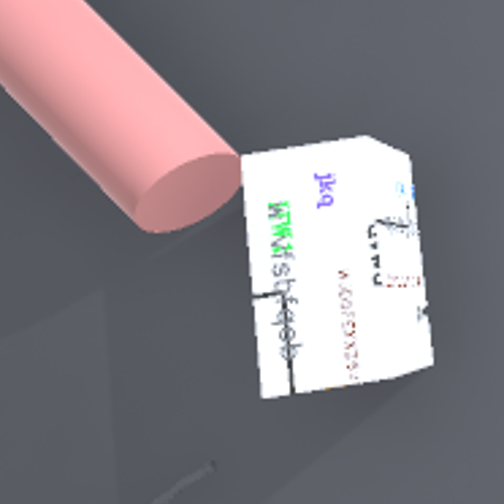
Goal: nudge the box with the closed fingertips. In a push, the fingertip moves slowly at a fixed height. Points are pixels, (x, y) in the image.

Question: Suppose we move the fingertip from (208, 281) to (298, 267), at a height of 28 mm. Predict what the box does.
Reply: It slides along with almost no turn.
